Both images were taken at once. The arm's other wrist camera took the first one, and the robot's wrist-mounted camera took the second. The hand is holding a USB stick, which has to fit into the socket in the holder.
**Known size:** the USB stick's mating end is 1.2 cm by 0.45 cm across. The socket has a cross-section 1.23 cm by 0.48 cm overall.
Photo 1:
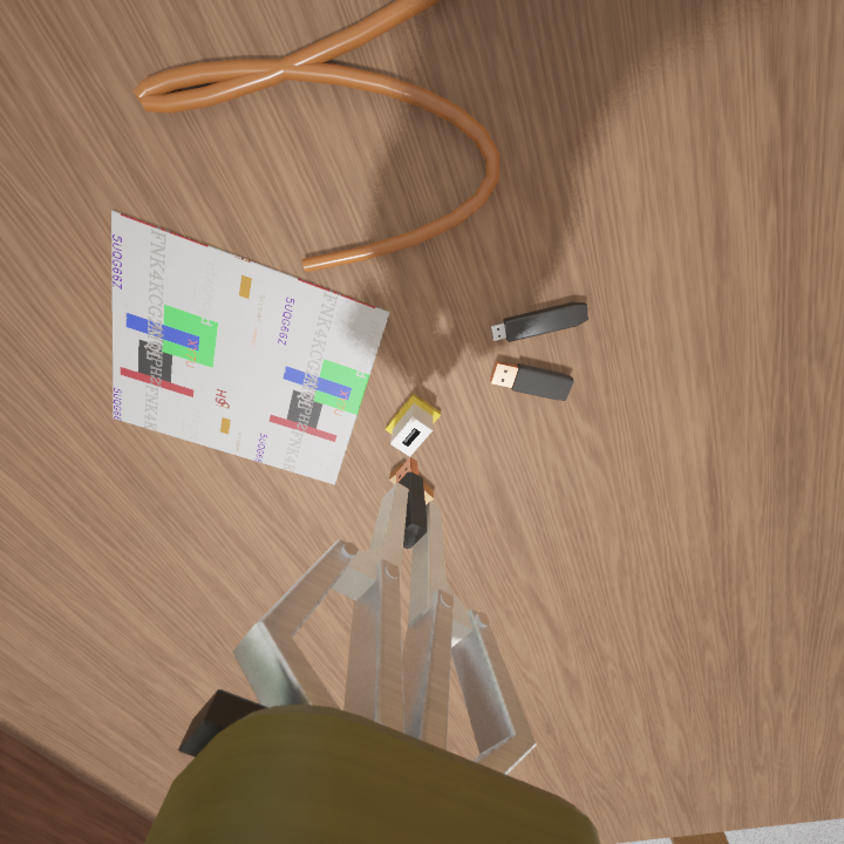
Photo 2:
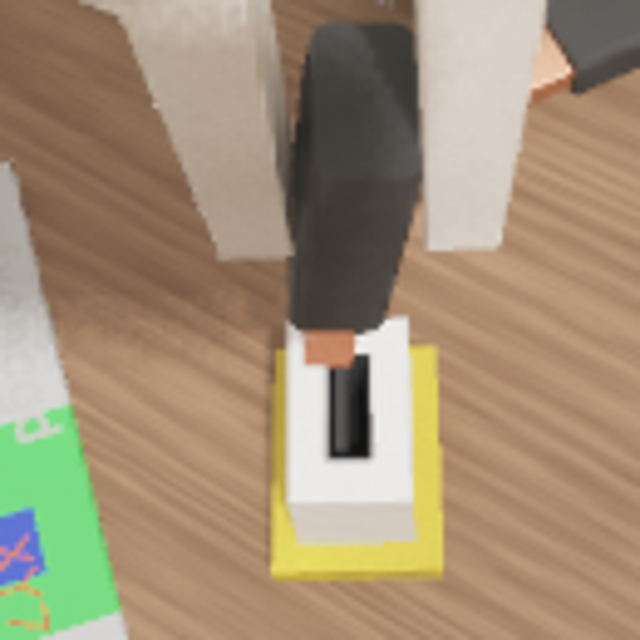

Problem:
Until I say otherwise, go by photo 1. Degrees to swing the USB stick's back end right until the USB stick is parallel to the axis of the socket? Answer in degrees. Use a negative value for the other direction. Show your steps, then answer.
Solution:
Tip at (406, 467)
30 mm back along its center line: (409, 512)
If it were straight, that would be at (402, 507)
The difference has a component of 7.4 px right
At about 2.41 px/mm, that's 7.4 / 2.41 = 3.1 mm
Its back end leans asin(3.1 / 30) = 6° that way, so its tip points left
So: -6
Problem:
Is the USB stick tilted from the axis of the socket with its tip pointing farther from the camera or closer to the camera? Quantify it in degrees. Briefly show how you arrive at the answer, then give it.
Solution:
If it were straight, the USB stick would be seen about 34° from end-on
It's seen about 39° from end-on
Its back end leans 39 - 34 = 5° farther from the camera, so its tip points closer to the camera
So: 5° closer
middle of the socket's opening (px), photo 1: (411, 437)
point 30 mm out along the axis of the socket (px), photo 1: (408, 468)
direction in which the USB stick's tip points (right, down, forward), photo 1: [-0.07, -0.54, 0.84]
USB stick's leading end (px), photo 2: (326, 309)
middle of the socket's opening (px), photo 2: (349, 407)
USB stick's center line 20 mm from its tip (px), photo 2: (342, 224)
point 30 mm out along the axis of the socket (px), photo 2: (333, 304)
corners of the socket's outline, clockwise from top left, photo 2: (327, 355), (369, 354), (371, 460), (327, 461)
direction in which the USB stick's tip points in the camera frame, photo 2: [-0.08, 0.48, 0.88]
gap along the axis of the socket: 29.2 mm
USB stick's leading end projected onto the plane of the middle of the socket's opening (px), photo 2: (342, 408)
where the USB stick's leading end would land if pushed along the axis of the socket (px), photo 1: (409, 437)
